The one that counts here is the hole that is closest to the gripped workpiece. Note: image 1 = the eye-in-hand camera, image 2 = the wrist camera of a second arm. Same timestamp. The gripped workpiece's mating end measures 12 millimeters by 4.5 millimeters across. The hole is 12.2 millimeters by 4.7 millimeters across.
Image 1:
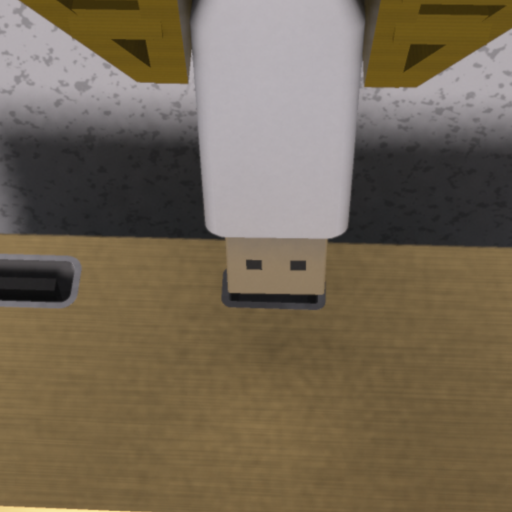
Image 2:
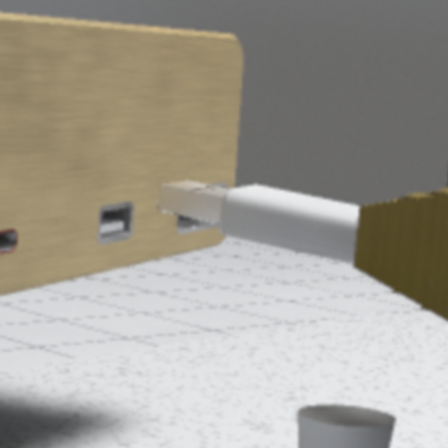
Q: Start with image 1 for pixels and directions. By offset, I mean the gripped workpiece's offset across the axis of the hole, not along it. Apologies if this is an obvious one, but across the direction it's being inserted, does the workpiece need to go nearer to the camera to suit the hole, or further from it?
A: further
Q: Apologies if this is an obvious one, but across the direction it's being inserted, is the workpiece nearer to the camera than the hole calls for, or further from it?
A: nearer
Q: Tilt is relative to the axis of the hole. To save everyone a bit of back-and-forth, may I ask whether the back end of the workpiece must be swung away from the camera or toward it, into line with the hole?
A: Toward
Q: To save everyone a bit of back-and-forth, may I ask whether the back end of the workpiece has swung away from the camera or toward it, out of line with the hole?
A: Away
